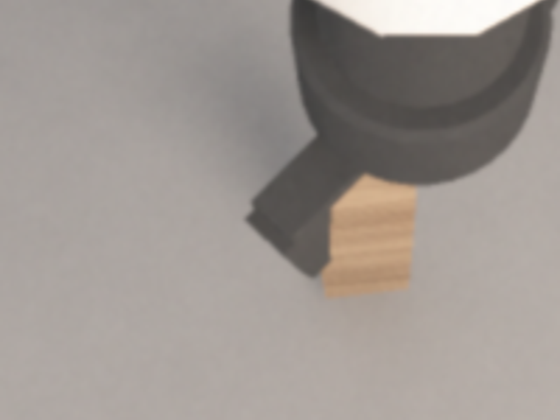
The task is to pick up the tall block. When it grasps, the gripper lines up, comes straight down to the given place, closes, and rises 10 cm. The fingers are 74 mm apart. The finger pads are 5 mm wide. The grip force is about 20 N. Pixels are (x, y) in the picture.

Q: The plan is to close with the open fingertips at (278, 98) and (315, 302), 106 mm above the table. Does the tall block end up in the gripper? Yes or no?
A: No
